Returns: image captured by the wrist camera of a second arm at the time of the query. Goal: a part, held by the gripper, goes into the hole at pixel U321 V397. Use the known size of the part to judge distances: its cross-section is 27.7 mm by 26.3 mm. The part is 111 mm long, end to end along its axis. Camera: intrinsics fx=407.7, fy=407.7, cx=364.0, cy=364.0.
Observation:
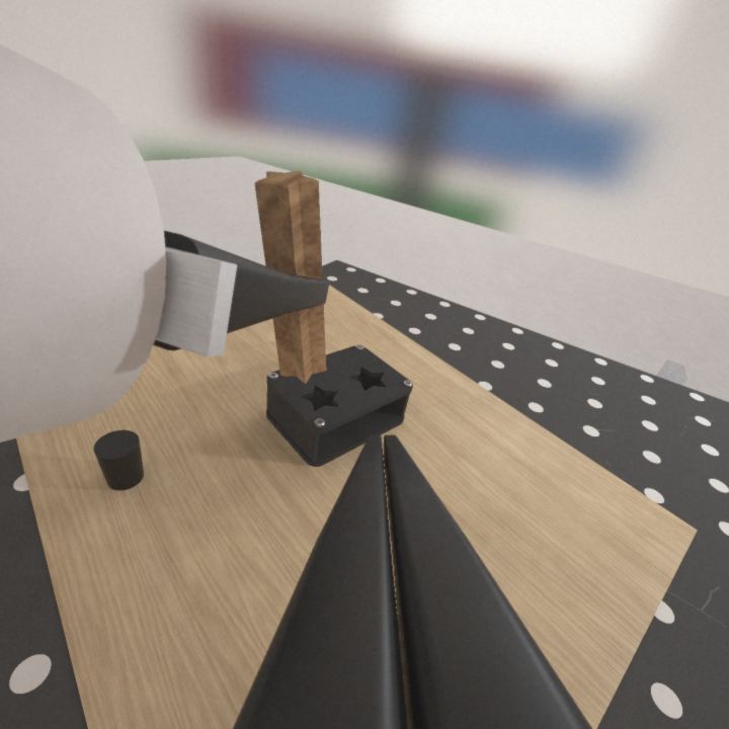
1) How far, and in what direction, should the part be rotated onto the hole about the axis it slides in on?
26 degrees clockwise

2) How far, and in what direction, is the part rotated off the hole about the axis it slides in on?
26 degrees counterclockwise

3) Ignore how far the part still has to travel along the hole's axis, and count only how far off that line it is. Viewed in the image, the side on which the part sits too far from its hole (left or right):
Left

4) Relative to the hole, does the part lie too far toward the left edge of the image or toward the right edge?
It lies too far toward the left edge.

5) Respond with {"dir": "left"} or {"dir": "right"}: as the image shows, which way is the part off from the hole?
{"dir": "left"}

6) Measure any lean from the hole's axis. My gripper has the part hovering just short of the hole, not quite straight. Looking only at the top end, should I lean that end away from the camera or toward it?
Away from the camera.

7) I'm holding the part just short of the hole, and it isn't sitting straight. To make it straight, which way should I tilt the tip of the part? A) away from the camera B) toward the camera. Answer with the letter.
B

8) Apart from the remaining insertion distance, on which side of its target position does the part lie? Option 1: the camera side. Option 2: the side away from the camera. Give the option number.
1

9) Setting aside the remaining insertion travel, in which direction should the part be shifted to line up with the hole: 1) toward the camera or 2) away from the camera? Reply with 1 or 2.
2

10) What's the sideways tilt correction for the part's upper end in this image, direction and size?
Right, 7°

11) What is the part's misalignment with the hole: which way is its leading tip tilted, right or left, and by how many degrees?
Right, 7 degrees
